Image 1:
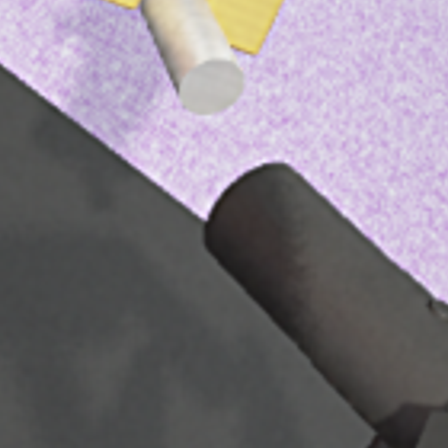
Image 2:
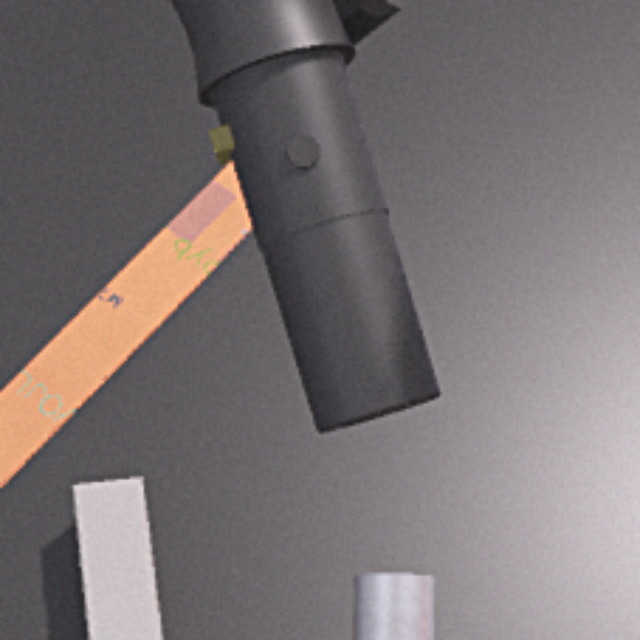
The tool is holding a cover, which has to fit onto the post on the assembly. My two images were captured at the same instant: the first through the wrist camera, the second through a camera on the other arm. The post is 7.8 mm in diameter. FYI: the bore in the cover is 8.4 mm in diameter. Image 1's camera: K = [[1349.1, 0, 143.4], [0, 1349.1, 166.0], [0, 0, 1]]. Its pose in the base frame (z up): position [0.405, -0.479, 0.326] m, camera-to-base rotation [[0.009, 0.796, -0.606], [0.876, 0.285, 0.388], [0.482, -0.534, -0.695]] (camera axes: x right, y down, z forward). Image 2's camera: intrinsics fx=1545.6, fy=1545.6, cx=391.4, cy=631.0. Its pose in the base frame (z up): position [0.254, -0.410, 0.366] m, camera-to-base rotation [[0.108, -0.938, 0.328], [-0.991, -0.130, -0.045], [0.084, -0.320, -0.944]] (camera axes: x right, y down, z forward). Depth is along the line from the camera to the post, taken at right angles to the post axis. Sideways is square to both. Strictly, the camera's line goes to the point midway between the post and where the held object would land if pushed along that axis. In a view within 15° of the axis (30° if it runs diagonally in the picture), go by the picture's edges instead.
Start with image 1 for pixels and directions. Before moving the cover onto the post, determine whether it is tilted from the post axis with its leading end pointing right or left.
Left

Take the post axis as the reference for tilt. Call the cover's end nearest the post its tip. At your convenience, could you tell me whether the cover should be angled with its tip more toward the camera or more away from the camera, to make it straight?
Away

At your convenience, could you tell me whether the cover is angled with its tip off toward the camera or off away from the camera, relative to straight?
Toward

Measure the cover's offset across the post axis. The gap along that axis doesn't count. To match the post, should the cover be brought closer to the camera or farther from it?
Closer

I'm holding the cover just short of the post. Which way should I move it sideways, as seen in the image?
Right.

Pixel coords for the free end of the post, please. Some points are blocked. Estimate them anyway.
x=212, y=87

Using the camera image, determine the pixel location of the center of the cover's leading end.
x=249, y=208

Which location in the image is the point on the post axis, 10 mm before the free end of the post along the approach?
x=238, y=142

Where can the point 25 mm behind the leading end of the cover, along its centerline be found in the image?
x=409, y=367

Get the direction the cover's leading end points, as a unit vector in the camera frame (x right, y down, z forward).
[-0.55, -0.58, 0.60]

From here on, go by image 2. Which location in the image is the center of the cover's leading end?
x=379, y=415

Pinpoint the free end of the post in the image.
x=395, y=576

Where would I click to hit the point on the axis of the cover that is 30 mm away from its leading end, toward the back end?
x=288, y=112

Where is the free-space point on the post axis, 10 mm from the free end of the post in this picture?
x=397, y=471

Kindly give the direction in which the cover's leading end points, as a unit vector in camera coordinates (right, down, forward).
[0.29, 0.95, 0.10]

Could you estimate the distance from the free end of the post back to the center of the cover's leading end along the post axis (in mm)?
15.9 mm

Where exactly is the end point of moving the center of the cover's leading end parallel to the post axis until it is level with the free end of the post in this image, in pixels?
x=376, y=578

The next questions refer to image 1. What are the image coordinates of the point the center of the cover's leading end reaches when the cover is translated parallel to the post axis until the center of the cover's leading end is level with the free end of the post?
x=207, y=117
